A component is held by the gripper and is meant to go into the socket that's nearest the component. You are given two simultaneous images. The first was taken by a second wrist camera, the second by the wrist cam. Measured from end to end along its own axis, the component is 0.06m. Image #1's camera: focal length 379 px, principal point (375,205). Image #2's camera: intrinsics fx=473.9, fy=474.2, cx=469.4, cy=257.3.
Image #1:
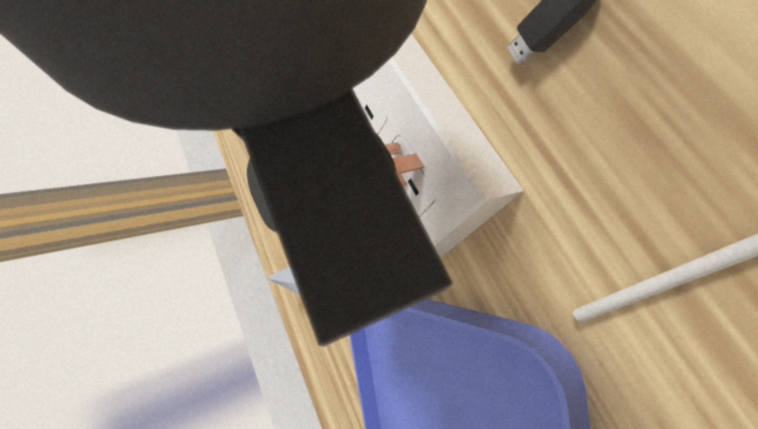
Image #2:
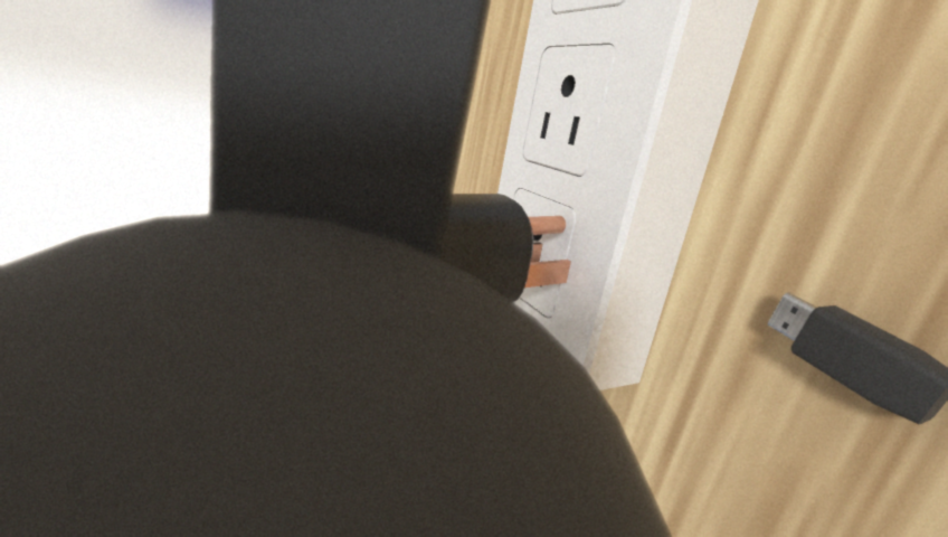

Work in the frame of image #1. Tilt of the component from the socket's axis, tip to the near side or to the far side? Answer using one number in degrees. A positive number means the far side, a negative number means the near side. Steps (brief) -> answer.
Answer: If it were straight, the component would be seen about 49° from end-on
It's seen about 46° from end-on
Its tail end leans 49 - 46 = 3° to the near side, so its tip points to the far side
So: 3
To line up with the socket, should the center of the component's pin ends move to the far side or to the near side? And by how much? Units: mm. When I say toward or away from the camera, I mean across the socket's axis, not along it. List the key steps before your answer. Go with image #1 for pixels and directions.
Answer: Image #1: tip at (405,159), socket at (400,185)
Image #2: tip at (557,244), socket at (532,250)
Let g be the gap along the axis, d the offset away from image #1's camera, and s the offset downward in image #1
s ≈ -10.3 mm
In image #1 it looks -3.9 mm out along the axis: 0.77 g + 0.64 d + 0.03 s = -3.9
In image #2 it looks -1.6 mm across the axis (down is positive): -0.76 d + 0.65 s = -1.6
Solving: g = 0.9 mm, d = -6.7 mm
So: far side, 6.7 mm
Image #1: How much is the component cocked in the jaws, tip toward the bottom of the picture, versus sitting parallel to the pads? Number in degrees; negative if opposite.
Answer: -5
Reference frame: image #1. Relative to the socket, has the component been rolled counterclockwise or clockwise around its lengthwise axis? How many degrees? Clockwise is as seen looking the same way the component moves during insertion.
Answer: clockwise, 3 degrees
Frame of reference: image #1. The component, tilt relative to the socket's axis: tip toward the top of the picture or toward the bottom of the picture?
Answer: up
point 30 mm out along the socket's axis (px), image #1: (338,197)
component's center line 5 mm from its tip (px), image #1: (395,161)
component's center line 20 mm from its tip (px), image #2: (495,249)
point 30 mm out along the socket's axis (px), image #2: (442,249)
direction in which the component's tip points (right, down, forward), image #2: [0.88, -0.07, 0.48]
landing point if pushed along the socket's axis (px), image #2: (559,244)
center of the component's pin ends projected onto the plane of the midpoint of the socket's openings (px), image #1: (406,159)
